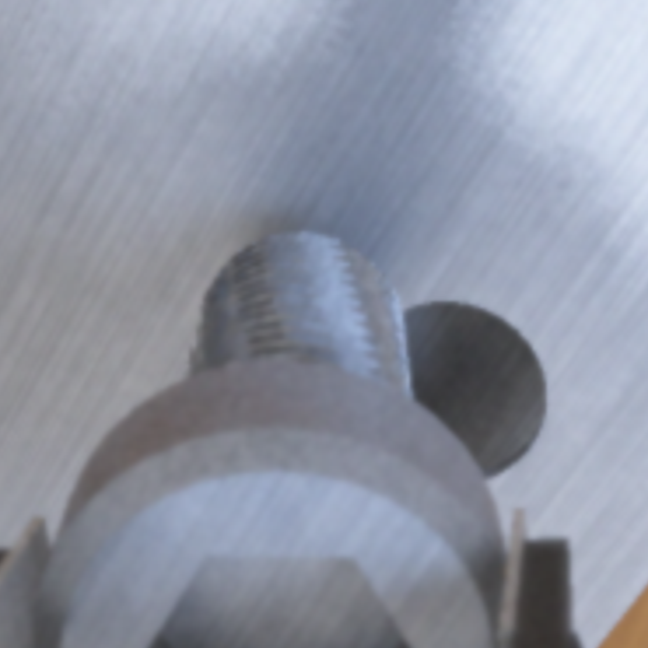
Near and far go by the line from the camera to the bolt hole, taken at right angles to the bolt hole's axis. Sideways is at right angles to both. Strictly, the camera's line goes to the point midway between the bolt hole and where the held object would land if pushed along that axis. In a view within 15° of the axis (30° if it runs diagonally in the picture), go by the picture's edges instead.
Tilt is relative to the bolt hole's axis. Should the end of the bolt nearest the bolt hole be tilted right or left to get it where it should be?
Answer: right

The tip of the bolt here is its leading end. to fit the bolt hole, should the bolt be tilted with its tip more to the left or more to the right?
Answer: right

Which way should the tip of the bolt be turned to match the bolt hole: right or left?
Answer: Right

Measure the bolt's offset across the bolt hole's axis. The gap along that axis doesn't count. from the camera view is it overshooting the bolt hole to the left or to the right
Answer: to the left

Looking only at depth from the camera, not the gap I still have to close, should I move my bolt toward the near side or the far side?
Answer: Toward the far side.
